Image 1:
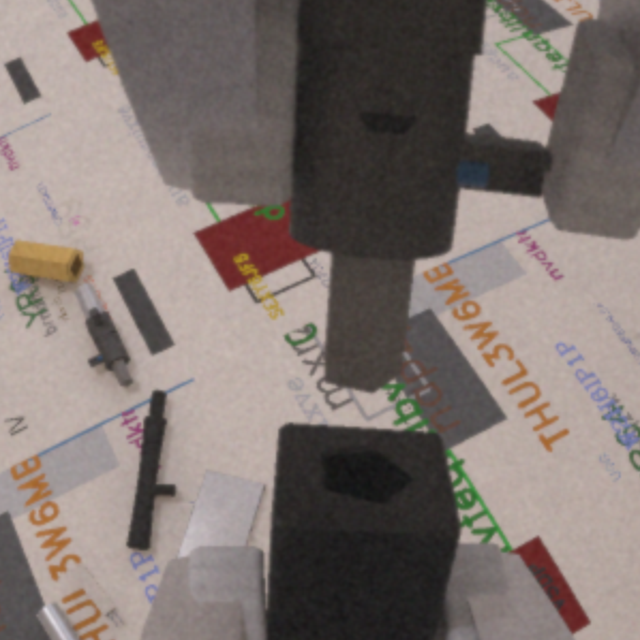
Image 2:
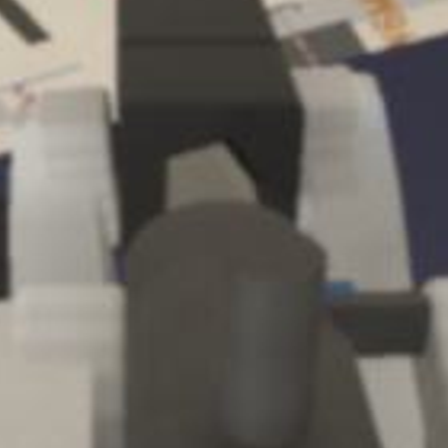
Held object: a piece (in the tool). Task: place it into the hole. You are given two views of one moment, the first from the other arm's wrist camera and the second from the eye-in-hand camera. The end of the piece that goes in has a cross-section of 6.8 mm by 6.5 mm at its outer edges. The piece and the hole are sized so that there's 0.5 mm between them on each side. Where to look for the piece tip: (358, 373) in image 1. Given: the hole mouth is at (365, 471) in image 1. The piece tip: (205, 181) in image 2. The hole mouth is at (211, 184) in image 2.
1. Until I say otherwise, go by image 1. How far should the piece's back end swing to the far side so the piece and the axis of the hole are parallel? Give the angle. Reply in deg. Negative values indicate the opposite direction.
0
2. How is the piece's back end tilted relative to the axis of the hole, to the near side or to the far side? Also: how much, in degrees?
0°
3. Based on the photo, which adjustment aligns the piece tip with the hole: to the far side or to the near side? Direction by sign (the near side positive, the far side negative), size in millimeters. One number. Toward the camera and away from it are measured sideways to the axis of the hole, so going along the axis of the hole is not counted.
3.8
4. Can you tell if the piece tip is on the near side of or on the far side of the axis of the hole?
Far side
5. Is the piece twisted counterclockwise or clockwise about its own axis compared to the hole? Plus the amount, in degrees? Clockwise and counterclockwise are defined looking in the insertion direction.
0°
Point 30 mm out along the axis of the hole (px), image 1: (403, 111)
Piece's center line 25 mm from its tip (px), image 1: (384, 70)
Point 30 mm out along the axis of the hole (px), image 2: (248, 407)
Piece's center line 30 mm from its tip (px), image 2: (245, 431)
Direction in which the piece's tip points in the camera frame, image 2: [-0.02, -0.48, 0.88]
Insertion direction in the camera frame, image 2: [-0.02, -0.48, 0.88]
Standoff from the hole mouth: 7.2 mm
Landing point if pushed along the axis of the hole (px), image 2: (198, 141)
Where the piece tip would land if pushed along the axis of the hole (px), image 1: (350, 445)
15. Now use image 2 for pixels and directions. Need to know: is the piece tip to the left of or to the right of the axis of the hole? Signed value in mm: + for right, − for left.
-0.4
